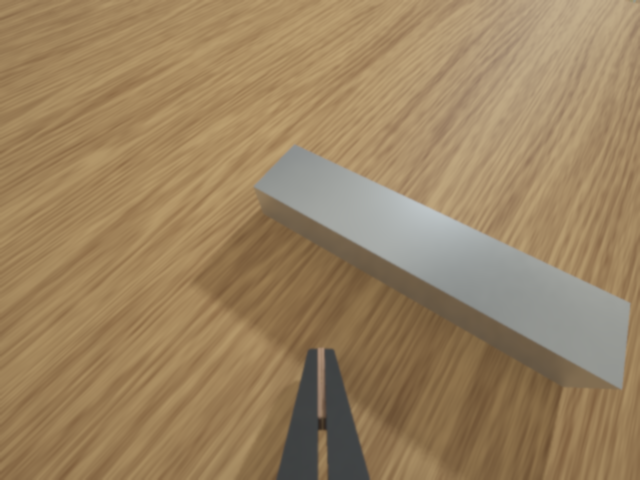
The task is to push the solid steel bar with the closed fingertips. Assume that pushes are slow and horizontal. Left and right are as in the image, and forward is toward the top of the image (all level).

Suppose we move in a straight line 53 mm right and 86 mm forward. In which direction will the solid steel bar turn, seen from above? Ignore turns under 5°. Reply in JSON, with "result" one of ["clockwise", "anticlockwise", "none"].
{"result": "clockwise"}

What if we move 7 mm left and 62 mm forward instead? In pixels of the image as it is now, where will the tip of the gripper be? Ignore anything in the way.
[308, 224]
